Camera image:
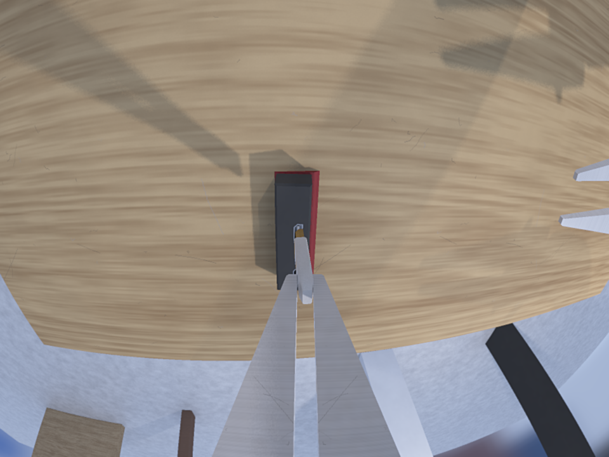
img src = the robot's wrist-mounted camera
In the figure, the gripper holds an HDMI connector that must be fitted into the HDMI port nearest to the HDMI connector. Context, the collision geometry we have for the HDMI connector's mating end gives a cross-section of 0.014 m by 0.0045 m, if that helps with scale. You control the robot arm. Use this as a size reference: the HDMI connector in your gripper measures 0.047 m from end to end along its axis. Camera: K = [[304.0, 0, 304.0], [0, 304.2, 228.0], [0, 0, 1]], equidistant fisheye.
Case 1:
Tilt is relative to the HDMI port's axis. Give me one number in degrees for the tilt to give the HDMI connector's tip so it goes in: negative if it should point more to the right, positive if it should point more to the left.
-6°
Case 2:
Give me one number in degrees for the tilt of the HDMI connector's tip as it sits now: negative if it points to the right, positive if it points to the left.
+6°
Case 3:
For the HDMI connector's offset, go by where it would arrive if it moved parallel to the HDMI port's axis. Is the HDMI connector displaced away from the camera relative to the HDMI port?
No
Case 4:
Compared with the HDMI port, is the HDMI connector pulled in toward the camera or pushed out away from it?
Pulled in
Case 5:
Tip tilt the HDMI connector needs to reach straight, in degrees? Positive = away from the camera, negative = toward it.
+5°
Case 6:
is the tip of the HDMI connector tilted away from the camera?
no
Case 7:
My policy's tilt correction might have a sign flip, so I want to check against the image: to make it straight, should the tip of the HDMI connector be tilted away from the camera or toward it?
The tip should be tilted away from the camera.
